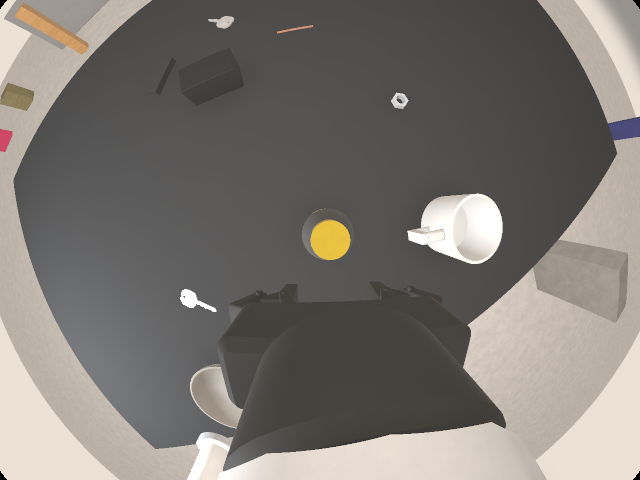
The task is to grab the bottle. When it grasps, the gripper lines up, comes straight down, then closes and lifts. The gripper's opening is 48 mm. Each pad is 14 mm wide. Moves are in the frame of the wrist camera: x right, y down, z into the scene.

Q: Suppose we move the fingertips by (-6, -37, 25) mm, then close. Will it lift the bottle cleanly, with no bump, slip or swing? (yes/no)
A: yes
